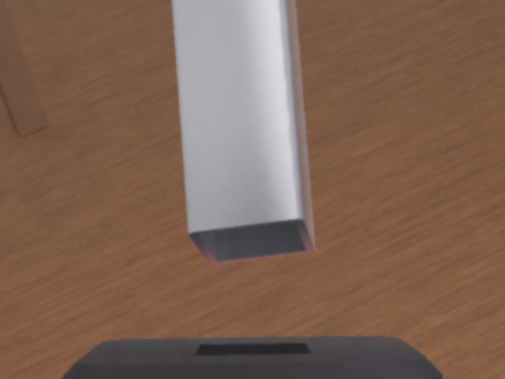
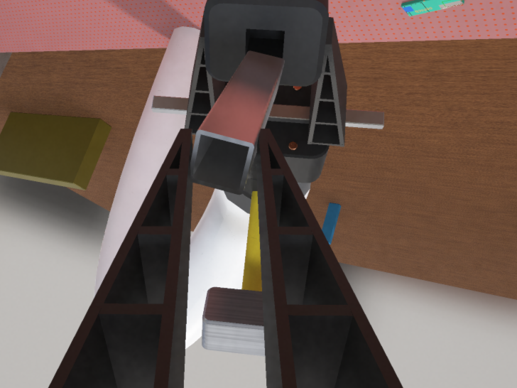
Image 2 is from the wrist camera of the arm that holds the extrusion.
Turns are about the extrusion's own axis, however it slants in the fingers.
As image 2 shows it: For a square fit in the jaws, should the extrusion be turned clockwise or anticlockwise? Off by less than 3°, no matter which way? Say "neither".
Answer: anticlockwise
